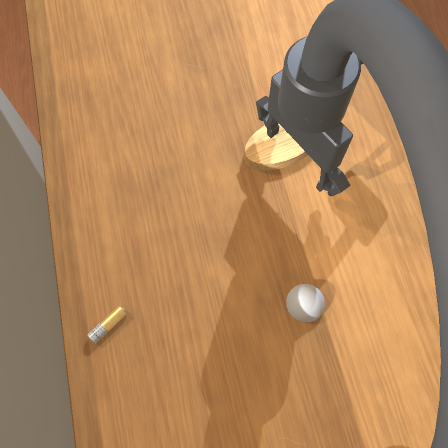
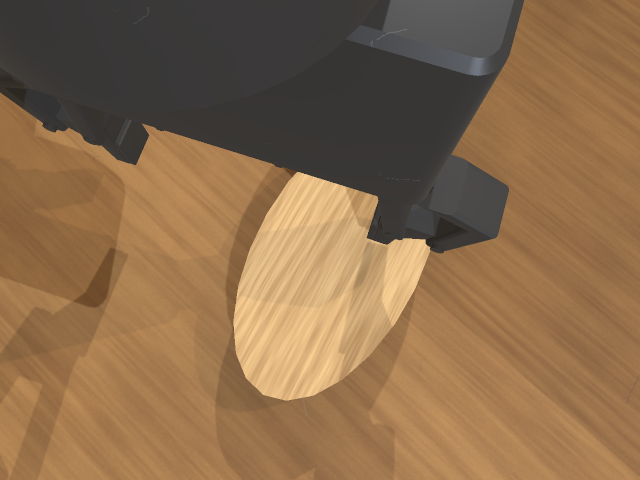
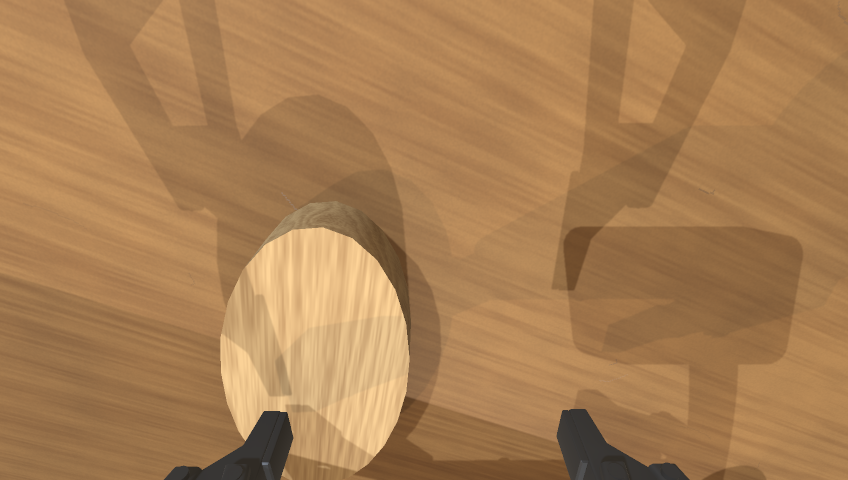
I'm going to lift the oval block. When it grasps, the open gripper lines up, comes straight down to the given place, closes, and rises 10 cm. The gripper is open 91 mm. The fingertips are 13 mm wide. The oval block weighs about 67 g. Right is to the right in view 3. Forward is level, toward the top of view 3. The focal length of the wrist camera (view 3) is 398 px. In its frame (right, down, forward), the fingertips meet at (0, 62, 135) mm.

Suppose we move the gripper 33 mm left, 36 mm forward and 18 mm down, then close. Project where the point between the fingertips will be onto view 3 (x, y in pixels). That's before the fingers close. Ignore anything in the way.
(326, 306)

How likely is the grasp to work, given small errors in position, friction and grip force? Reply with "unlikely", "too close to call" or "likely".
likely

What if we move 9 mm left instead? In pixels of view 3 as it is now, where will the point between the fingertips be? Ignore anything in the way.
(398, 423)

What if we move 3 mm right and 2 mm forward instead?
(433, 420)
